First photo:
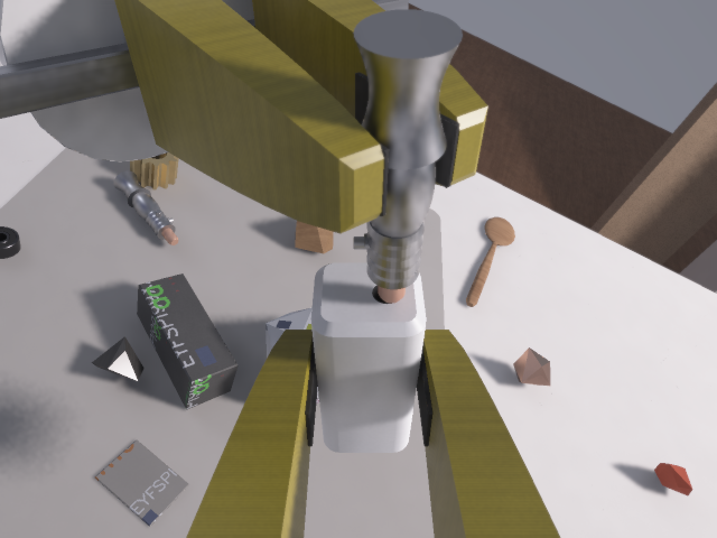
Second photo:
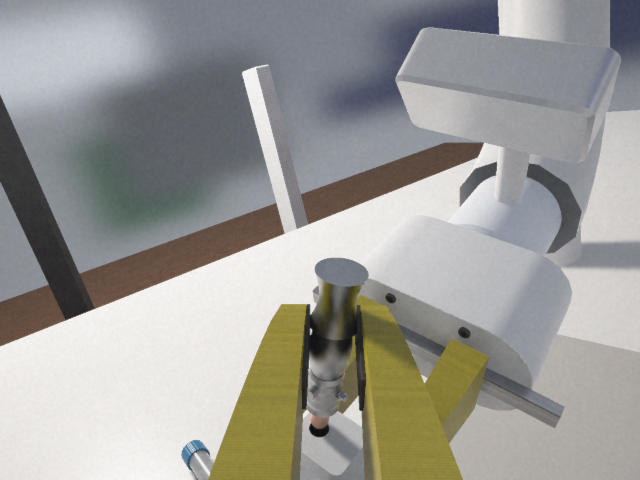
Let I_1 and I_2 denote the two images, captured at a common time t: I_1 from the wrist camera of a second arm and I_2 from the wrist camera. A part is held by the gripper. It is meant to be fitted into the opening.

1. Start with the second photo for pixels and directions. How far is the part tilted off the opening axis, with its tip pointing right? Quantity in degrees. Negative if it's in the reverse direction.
-3.6
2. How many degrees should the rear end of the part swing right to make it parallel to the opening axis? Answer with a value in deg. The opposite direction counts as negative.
-3.6
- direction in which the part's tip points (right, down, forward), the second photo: [-0.10, 0.88, 0.46]
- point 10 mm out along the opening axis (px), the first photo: (388, 261)
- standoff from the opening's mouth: 0.5 mm
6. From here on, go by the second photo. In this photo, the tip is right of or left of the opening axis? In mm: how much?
left, 0.1 mm
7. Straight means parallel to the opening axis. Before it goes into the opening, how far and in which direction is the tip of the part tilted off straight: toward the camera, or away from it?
4.0° toward the camera
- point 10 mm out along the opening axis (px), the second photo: (320, 408)
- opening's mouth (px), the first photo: (386, 293)
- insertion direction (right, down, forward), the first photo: [0.00, 0.72, 0.70]
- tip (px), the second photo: (319, 423)
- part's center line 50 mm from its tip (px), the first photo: (403, 94)
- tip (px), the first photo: (391, 295)
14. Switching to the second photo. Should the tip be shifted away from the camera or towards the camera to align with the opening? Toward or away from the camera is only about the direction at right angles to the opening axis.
towards
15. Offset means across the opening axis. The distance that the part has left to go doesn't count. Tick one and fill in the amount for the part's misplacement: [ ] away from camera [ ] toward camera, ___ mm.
Away from camera, 1.5 mm
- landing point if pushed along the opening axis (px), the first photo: (391, 296)
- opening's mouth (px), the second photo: (319, 428)
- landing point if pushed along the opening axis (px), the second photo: (319, 424)
